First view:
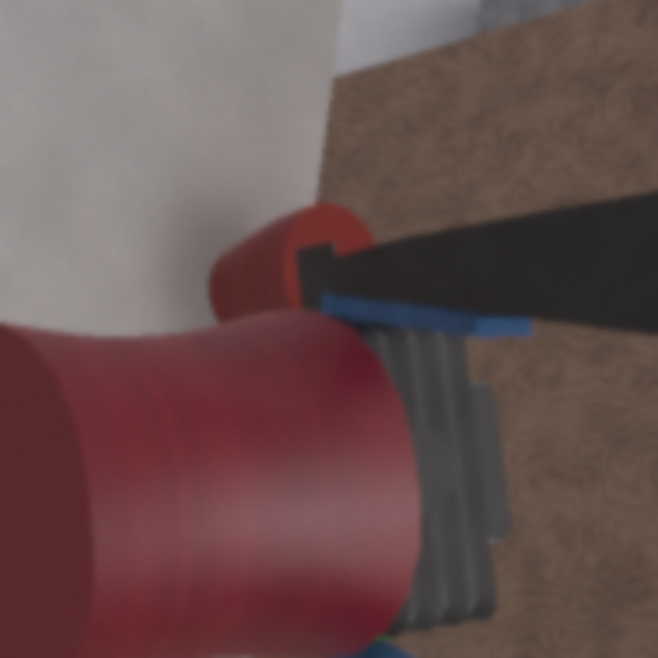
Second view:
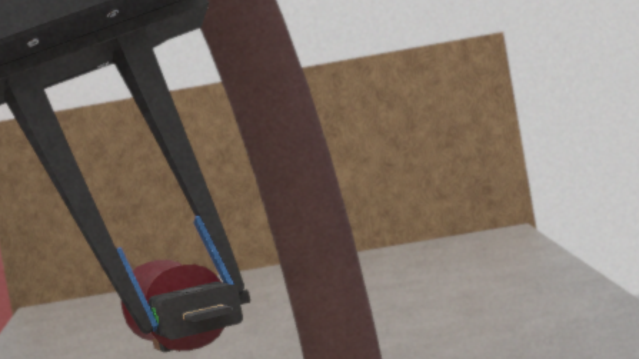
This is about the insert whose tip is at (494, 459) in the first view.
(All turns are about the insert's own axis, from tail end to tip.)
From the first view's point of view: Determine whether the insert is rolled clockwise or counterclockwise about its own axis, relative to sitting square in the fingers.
counterclockwise

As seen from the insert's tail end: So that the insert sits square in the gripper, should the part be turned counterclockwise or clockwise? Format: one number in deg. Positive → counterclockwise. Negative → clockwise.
-9

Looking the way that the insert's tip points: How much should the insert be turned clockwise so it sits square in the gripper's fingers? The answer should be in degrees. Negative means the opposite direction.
9
